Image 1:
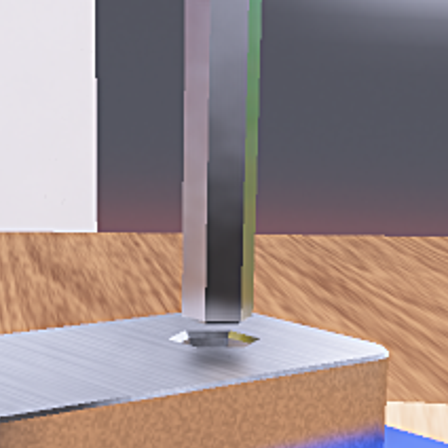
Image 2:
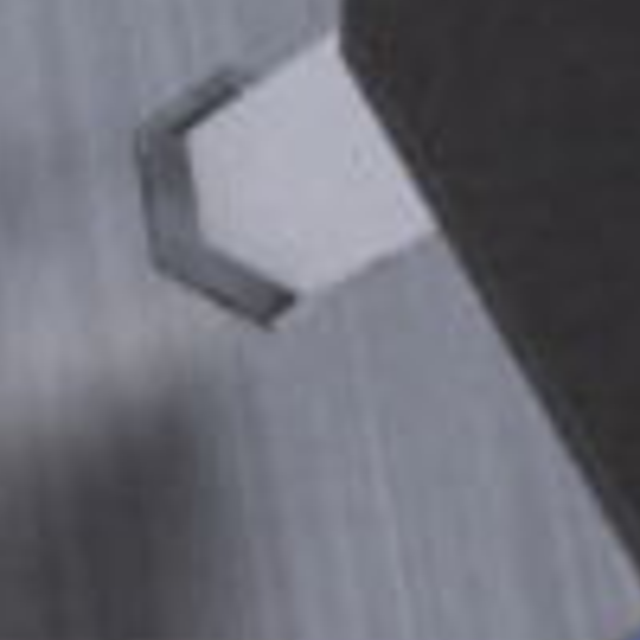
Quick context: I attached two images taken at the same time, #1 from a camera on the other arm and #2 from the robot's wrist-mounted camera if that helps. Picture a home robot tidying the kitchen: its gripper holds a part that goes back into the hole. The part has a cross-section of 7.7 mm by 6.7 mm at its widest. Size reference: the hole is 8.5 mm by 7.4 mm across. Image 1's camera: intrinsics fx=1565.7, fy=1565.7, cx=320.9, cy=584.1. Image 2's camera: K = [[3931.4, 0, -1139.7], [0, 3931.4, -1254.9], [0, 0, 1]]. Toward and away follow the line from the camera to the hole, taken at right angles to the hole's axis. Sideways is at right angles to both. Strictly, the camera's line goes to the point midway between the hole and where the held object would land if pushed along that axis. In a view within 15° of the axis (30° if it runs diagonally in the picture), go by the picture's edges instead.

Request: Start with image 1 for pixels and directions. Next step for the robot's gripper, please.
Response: It's lined up and straight, so guide it straight in.
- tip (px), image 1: (217, 319)
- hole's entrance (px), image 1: (214, 338)
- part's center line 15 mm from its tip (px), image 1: (220, 175)
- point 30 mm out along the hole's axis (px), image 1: (220, 43)
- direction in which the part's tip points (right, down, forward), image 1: [-0.04, 0.94, 0.35]
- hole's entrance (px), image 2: (256, 198)
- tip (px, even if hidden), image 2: (281, 189)
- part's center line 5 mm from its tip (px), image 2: (323, 163)
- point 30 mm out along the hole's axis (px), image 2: (548, 19)
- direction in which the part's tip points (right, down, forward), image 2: [0.00, 0.50, 0.86]
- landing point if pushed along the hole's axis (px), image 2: (264, 200)
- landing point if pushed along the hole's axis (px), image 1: (217, 338)
